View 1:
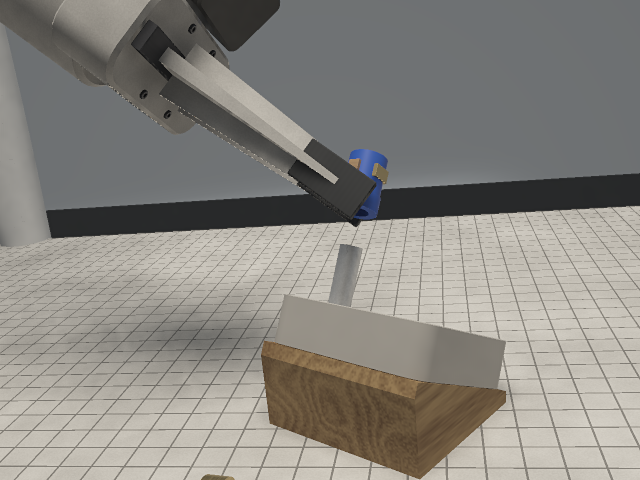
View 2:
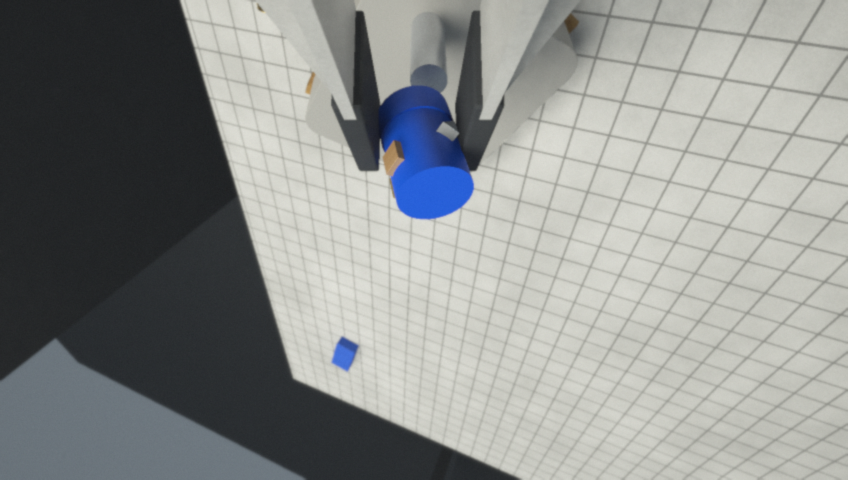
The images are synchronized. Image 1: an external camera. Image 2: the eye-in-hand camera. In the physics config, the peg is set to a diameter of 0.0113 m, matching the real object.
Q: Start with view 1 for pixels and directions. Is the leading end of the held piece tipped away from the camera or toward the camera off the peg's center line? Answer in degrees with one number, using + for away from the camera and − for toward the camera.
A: -11
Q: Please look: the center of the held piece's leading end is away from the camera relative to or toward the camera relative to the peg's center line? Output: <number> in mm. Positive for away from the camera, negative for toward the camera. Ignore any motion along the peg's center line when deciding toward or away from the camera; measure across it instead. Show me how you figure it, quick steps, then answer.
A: View 1: leading end at (356, 211), peg at (351, 246)
View 2: leading end at (412, 116), peg at (428, 81)
Let g be the gap along the axis, d the offset away from view 1's camera, and s the offset to the right in view 1
s ≈ -1.1 mm
In view 1 it looks 17.1 mm out along the axis: 1.0 g - 0.09 d = 17.1
In view 2 it looks -4.7 mm across the axis (right is positive): 1.0 d + 0.07 s = -4.7
Solving: g = 16.7 mm, d = -4.6 mm
Final answer: -4.6
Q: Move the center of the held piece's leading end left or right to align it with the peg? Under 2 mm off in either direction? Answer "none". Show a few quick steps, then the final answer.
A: Leading end at (356, 211), peg at (351, 246)
Gap along the axis ≈ 16.7 mm
Pushed straight on, it lands at (349, 245)
Its miss has a component of 2.3 px left
Scale that way ≈ 2.06 px/mm
Offset = 2.3 / 2.06 = 1.1 mm
Final answer: none
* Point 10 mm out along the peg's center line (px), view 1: (355, 226)
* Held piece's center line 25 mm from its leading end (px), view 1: (367, 165)
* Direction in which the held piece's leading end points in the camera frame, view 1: [-0.23, 0.93, -0.27]
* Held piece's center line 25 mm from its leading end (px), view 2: (431, 182)
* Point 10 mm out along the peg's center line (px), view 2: (429, 102)
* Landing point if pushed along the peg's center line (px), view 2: (413, 79)
